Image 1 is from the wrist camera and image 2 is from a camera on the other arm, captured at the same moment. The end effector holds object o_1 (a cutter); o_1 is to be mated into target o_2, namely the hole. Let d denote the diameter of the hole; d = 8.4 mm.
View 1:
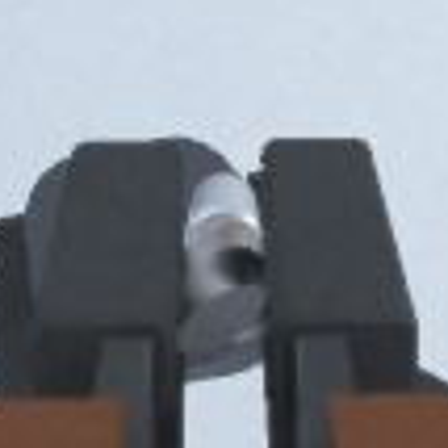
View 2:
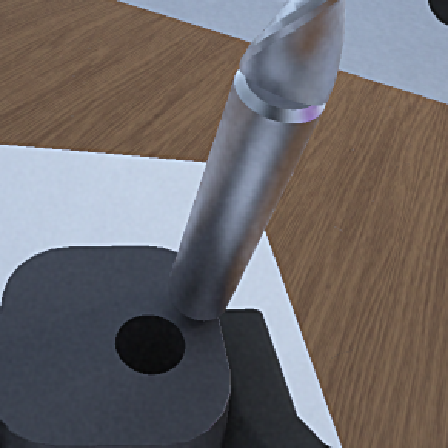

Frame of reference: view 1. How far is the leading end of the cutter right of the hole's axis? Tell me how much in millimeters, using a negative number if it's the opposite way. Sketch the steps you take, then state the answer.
Leading end at (223, 205), hole at (180, 267)
Gap along the axis ≈ 1.1 mm
Pushed straight in, it lands at (224, 206)
Its miss has a component of 43.9 px right
Scale that way ≈ 8.1 px/mm
Offset = 43.9 / 8.1 = 5.4 mm
Answer: 5.4
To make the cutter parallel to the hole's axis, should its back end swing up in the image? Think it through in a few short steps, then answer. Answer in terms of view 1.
Leading end at (223, 205)
50 mm back along its center line: (222, 261)
If it were straight, that would be at (144, 133)
The difference has a component of 125.8 px down in the image
At about 10.56 px/mm, that's 125.8 / 10.56 = 11.9 mm
Its back end leans asin(11.9 / 50) = 14° that way, so its leading end points up in the image
Answer: yes
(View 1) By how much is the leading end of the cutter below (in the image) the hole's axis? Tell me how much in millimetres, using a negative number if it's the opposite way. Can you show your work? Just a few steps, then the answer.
Leading end at (223, 205), hole at (180, 267)
Gap along the axis ≈ 1.1 mm
Pushed straight in, it lands at (224, 206)
Its miss has a component of 60.2 px up in the image
Scale that way ≈ 8.14 px/mm
Offset = 60.2 / 8.14 = 7.4 mm
Answer: -7.4
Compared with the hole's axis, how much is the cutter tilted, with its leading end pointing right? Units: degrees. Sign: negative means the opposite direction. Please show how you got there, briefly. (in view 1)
Leading end at (223, 205)
50 mm back along its center line: (222, 261)
If it were straight, that would be at (144, 133)
The difference has a component of 74.7 px right
At about 10.51 px/mm, that's 74.7 / 10.51 = 7.1 mm
Its back end leans asin(7.1 / 50) = 8° that way, so its leading end points left
Answer: -8
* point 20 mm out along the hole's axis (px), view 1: (149, 249)
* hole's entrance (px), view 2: (150, 343)
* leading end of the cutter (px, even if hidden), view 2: (197, 293)
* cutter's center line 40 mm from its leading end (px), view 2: (291, 59)
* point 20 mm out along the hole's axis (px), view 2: (153, 213)
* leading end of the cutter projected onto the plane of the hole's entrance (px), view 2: (196, 299)
